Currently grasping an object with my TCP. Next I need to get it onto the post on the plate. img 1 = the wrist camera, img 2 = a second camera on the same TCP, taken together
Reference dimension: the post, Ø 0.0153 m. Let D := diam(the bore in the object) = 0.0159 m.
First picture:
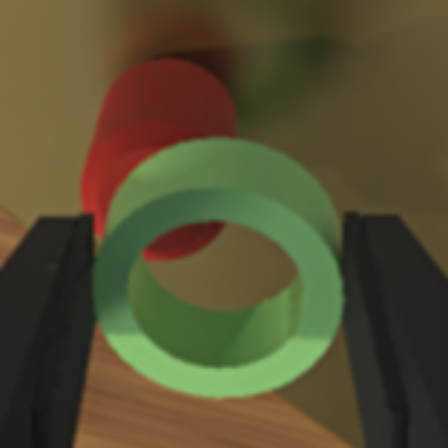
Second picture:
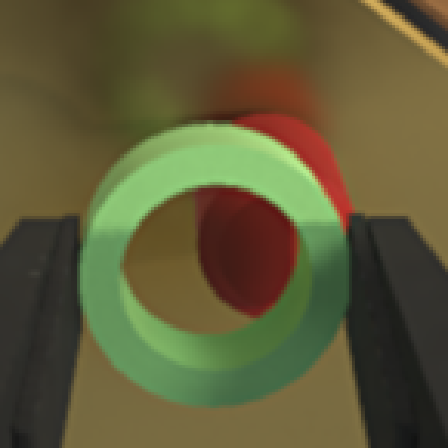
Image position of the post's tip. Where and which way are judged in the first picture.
[155, 201]
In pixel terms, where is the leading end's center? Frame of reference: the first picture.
[222, 241]
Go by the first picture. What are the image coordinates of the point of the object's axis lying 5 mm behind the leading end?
[219, 269]
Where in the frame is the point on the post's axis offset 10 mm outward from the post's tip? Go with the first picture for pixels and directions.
[148, 247]
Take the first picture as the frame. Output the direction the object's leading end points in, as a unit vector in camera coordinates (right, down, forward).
[0.09, -0.46, 0.88]
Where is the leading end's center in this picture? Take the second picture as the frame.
[208, 248]
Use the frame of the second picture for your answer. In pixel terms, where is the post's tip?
[280, 252]
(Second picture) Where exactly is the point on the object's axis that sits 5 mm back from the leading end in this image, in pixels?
[212, 263]
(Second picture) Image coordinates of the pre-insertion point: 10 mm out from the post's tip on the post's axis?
[288, 292]
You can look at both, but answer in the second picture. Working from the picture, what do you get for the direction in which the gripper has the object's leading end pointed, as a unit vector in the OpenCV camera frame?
[-0.04, -0.19, 0.98]
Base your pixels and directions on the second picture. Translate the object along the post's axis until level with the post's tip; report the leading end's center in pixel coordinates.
[207, 231]
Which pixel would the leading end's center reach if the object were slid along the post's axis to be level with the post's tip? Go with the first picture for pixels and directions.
[223, 221]
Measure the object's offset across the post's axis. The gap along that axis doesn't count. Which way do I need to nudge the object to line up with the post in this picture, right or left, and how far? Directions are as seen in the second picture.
Right, 6.3 mm
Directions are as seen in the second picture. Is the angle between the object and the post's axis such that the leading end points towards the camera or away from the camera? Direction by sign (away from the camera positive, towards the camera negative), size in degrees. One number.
4.5
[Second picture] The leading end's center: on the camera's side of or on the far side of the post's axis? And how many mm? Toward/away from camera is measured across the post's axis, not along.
camera's side, 3.0 mm
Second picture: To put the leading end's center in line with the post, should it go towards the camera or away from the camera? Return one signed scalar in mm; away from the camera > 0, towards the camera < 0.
3.0
